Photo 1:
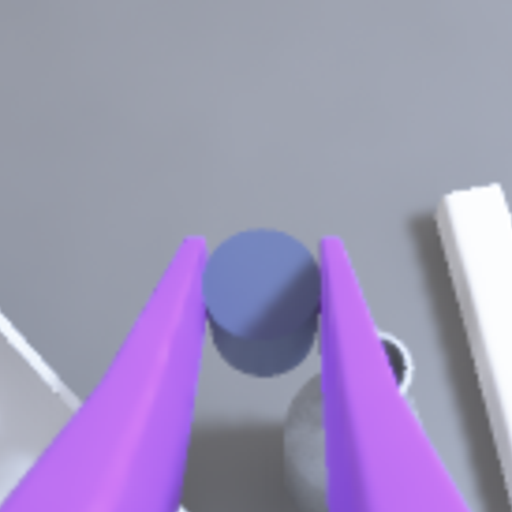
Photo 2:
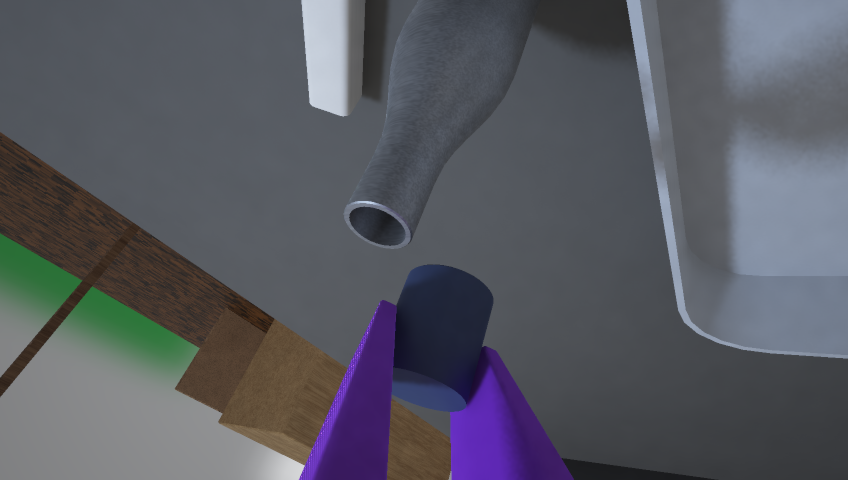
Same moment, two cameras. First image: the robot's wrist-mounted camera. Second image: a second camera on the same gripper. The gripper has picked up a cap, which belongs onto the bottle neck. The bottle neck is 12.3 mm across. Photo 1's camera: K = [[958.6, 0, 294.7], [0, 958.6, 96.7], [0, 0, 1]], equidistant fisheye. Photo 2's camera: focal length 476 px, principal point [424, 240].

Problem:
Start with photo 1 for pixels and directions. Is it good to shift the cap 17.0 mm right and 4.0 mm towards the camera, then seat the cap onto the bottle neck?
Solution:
Yes. It's already straight, so go ahead.
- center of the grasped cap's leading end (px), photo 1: [264, 327]
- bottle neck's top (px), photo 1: [373, 367]
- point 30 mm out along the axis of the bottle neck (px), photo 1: [394, 302]
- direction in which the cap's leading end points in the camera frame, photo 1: [-0.01, 0.52, 0.85]
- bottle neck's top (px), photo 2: [377, 227]
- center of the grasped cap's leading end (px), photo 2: [450, 289]
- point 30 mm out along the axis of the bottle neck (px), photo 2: [295, 400]
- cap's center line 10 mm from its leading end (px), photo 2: [433, 339]
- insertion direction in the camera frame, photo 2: [0.30, -0.78, 0.55]
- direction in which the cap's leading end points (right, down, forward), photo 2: [0.30, -0.78, 0.55]
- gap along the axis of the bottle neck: 1.7 mm
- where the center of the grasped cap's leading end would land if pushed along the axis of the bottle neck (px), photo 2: [452, 282]
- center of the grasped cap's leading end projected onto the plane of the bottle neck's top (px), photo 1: [264, 330]
